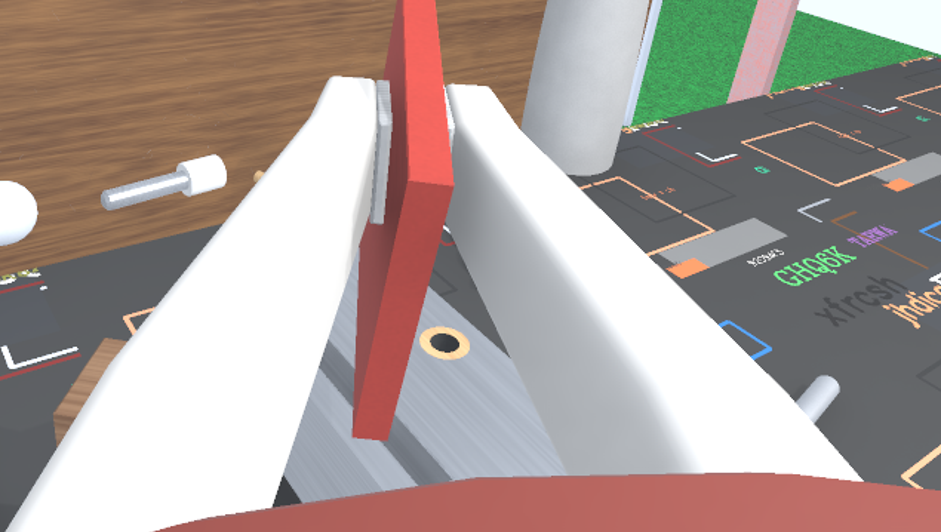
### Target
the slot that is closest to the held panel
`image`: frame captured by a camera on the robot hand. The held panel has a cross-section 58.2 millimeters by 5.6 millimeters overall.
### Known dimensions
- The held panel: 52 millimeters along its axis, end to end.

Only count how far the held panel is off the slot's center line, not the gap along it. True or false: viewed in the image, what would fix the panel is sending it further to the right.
False
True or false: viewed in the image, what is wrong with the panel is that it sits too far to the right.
True
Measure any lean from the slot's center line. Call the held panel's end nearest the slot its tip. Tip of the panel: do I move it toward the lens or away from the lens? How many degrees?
Toward the lens, 10°
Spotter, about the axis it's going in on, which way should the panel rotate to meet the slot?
Counterclockwise
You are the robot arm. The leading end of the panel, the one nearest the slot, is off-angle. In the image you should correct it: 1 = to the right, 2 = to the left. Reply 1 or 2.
1
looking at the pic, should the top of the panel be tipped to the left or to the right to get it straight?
left
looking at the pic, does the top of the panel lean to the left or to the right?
right
